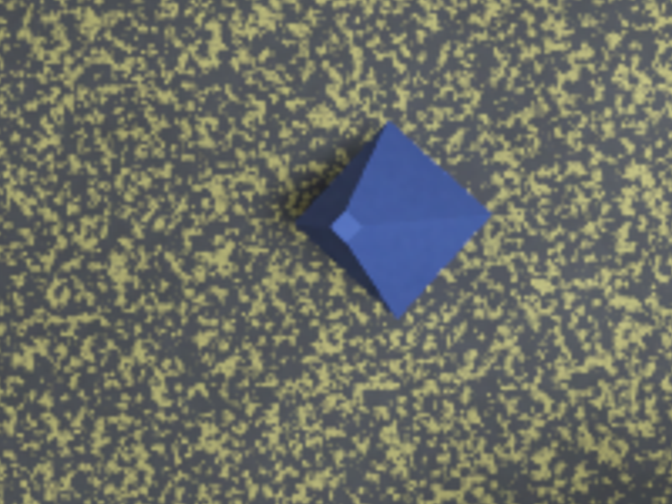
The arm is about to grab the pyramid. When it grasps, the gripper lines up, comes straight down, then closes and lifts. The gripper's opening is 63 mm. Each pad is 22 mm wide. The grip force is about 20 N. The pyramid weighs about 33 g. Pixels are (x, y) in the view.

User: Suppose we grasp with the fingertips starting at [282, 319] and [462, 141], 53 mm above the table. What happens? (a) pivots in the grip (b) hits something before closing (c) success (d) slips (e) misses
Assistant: c
